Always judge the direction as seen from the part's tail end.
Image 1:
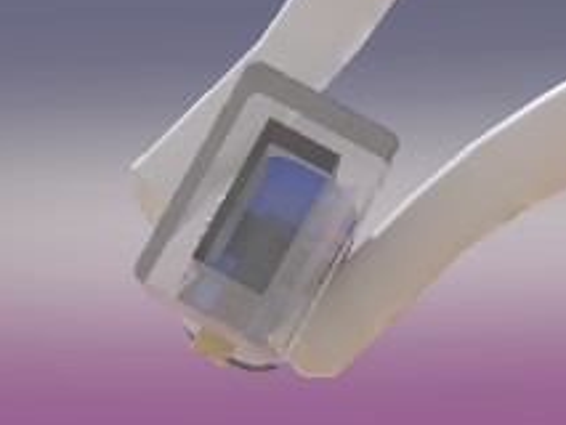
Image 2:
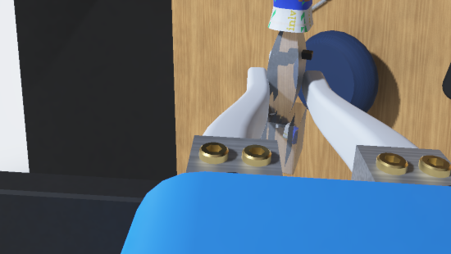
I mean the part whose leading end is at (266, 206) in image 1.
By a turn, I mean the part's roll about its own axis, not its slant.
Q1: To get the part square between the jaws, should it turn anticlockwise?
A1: yes

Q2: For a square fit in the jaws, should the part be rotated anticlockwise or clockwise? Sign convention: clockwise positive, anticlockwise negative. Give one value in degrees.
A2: -16
